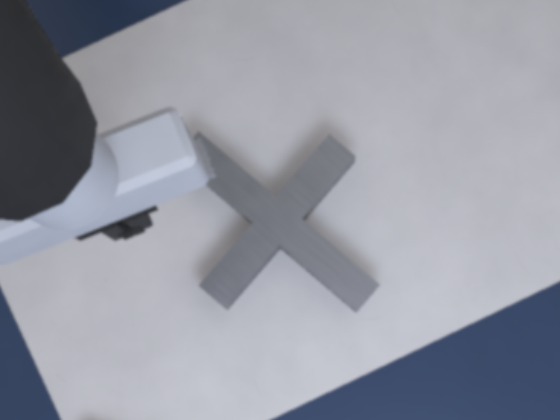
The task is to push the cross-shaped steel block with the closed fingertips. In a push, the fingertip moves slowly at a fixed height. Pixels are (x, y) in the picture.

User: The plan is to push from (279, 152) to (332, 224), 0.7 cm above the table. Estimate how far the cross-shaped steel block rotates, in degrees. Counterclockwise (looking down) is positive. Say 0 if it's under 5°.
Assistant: -35
